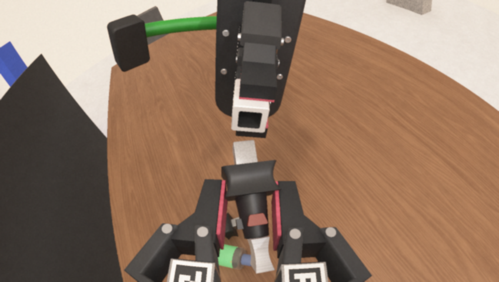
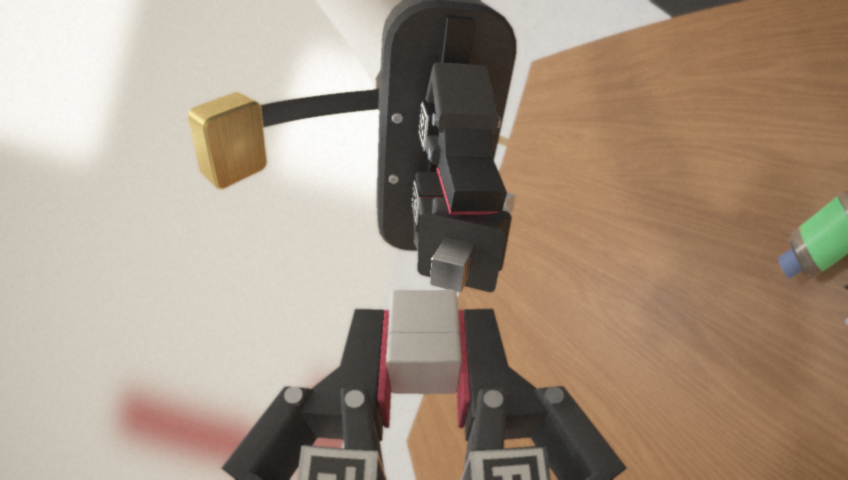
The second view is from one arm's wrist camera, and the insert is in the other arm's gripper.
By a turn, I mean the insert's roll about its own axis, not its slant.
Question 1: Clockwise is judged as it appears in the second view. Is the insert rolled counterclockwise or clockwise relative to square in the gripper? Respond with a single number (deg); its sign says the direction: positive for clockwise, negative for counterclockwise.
-6
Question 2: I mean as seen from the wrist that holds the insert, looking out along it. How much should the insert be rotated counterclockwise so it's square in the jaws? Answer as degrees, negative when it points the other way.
+6
